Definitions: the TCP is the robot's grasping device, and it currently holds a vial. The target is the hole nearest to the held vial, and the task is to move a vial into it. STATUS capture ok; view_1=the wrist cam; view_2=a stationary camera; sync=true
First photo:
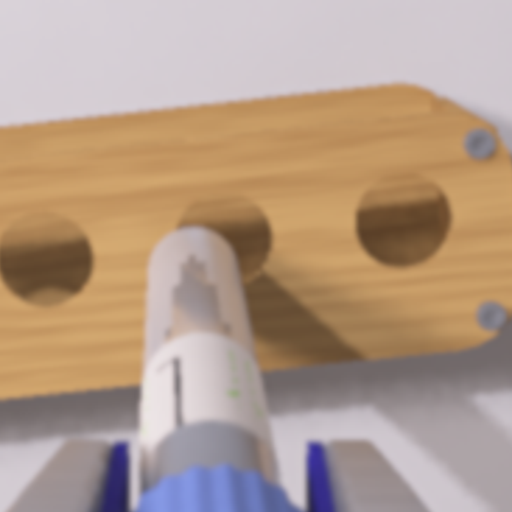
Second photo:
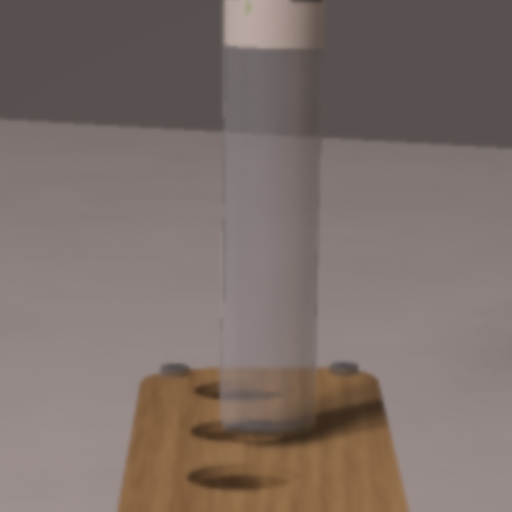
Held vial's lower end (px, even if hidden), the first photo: (192, 268)
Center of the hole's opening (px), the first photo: (223, 240)
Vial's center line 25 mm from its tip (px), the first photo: (196, 314)
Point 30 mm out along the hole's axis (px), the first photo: (225, 285)
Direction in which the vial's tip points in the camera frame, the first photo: [-0.04, -0.24, 0.97]
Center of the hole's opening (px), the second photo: (242, 430)
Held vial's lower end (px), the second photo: (267, 428)
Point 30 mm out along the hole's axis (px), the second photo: (238, 232)
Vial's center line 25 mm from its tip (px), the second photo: (270, 261)
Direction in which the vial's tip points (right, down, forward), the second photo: [-0.04, 0.96, 0.29]
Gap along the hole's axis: 2 mm
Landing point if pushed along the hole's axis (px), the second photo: (267, 438)
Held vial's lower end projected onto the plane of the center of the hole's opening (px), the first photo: (193, 266)
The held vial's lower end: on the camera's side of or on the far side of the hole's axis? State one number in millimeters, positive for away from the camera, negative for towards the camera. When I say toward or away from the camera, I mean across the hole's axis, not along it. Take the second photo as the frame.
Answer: -5
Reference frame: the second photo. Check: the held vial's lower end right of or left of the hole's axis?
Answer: Right
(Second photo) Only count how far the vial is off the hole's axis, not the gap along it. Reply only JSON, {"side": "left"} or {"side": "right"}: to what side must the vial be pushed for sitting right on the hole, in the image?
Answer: {"side": "left"}
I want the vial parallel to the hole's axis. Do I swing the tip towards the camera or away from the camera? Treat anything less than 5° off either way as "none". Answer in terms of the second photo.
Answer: none
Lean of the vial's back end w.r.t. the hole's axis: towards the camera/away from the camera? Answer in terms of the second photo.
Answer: Away
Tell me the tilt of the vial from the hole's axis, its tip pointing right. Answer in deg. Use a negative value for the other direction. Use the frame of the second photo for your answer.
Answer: -2
